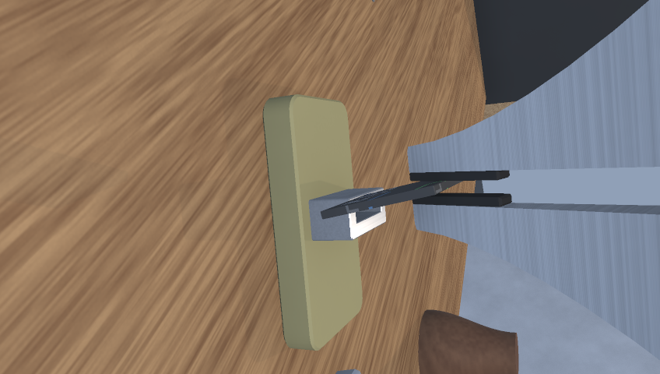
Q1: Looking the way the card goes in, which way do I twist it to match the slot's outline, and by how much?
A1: Clockwise, 3°

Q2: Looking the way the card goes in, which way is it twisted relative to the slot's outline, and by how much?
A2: Counterclockwise, 3°

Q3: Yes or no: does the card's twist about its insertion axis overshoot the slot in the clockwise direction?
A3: No

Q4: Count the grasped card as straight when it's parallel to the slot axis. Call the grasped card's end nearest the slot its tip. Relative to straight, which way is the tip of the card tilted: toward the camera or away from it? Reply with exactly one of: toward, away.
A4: away

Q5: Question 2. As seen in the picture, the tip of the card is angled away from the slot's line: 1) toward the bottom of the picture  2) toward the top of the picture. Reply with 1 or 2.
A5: 1

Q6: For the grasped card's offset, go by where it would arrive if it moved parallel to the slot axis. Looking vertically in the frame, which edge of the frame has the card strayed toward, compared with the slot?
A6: The top edge

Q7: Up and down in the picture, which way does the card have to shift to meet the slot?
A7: Down

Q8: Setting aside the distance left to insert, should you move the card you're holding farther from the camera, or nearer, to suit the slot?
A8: Farther

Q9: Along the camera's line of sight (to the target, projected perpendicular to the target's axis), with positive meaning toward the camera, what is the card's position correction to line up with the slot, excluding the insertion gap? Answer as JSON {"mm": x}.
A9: {"mm": -31}
